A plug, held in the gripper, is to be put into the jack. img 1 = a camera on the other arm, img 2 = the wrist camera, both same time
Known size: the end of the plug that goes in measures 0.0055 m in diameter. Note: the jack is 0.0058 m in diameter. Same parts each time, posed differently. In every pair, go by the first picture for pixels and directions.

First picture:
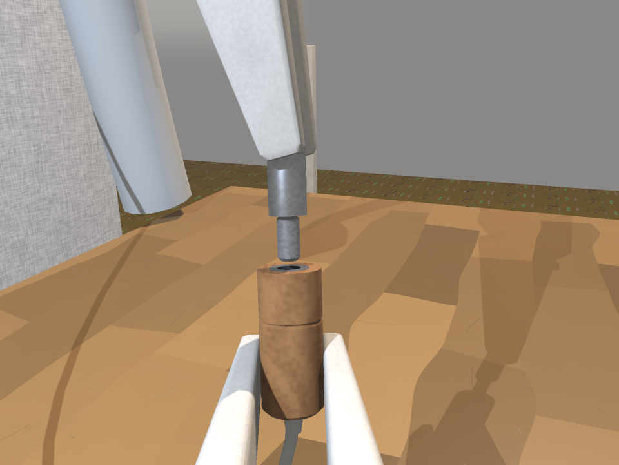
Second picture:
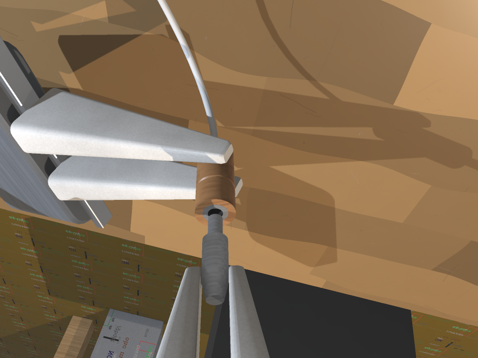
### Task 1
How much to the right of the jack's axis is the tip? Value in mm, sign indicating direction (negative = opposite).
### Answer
0
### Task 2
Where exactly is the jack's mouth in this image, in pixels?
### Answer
(289, 267)
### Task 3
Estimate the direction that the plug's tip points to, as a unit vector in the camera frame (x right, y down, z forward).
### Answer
[0.02, 0.99, 0.11]

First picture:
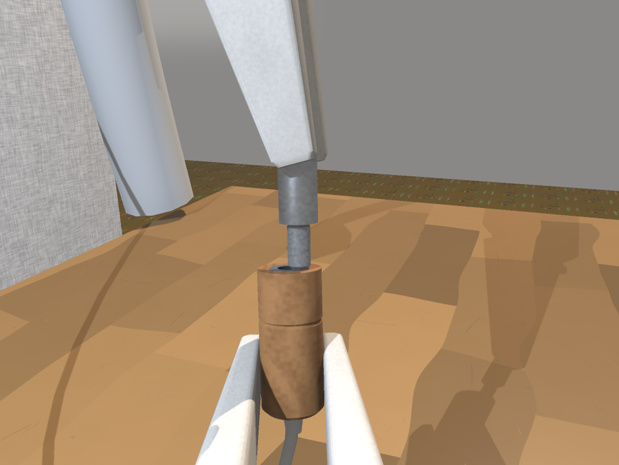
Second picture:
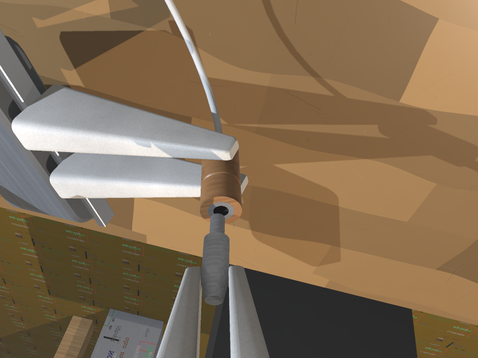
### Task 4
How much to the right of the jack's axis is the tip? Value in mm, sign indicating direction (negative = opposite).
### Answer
2
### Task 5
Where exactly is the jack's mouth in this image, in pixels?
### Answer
(289, 267)
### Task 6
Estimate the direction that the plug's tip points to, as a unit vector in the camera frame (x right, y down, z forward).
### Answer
[0.02, 0.99, 0.15]

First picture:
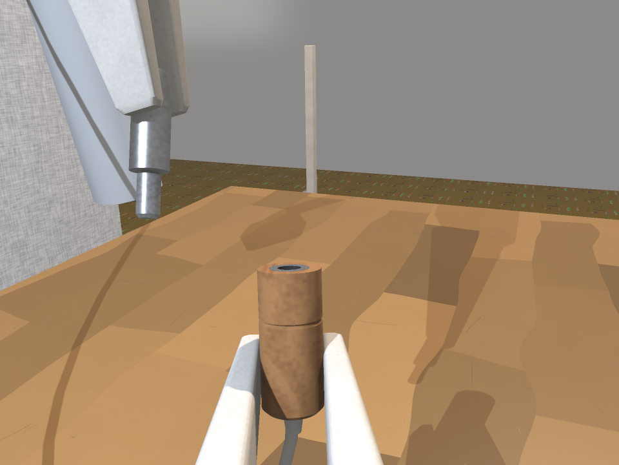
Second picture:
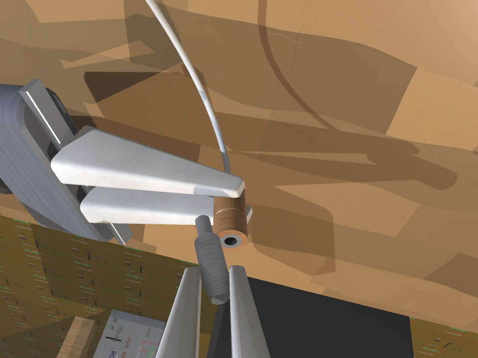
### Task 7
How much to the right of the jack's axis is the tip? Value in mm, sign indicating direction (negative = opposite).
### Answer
-33
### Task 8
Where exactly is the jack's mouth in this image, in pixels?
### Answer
(289, 267)
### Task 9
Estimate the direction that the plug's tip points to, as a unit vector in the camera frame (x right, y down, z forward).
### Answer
[-0.01, 1.00, -0.08]
